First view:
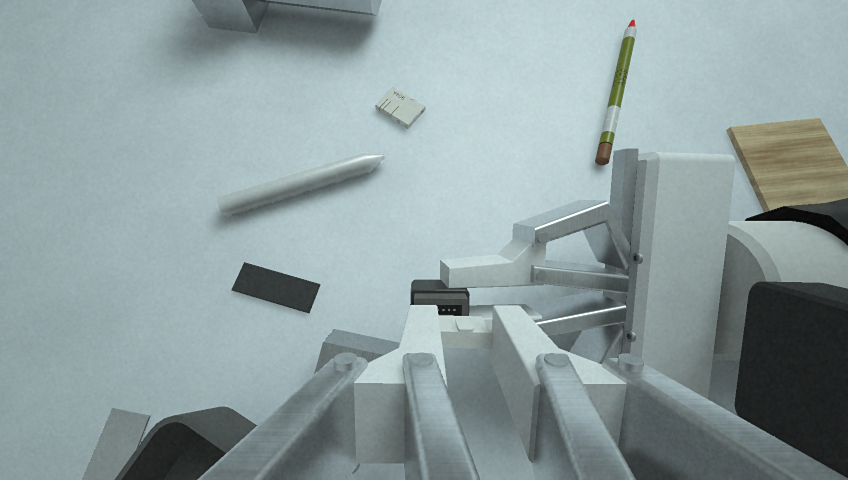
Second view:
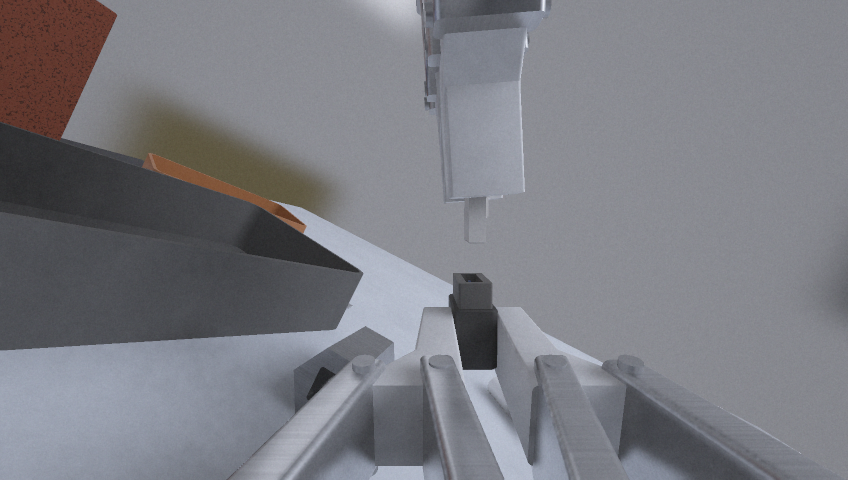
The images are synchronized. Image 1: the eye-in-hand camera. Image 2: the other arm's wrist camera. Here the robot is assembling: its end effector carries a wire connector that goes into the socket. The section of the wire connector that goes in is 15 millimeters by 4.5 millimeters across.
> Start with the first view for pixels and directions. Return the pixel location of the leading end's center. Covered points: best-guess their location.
(459, 322)
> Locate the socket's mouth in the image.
(441, 311)
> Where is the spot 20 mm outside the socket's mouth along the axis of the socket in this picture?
(445, 331)
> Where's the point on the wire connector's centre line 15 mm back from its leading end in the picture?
(465, 339)
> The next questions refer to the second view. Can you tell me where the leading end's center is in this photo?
(474, 241)
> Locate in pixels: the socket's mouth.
(471, 277)
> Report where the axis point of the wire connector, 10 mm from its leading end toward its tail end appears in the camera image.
(474, 206)
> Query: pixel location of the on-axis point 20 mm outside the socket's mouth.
(471, 211)
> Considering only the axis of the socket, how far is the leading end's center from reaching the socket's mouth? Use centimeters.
1.13 cm
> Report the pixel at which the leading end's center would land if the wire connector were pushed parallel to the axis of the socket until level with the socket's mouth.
(473, 280)
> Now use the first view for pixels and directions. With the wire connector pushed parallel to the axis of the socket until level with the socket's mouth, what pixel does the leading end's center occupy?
(455, 311)
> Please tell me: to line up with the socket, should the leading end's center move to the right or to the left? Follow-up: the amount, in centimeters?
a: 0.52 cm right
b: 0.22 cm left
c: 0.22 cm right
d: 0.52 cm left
d
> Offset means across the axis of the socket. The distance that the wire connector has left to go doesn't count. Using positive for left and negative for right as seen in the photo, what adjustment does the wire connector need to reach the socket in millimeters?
+5.2 mm
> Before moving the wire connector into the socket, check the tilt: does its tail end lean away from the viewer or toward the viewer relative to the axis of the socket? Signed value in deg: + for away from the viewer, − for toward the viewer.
0
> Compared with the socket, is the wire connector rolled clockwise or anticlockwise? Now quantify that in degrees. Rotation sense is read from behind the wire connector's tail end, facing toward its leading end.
clockwise, 1°
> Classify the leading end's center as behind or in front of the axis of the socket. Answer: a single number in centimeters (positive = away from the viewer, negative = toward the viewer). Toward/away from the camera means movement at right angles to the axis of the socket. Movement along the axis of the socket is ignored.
0.14
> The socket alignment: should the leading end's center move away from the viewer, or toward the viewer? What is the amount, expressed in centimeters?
toward, 0.14 cm
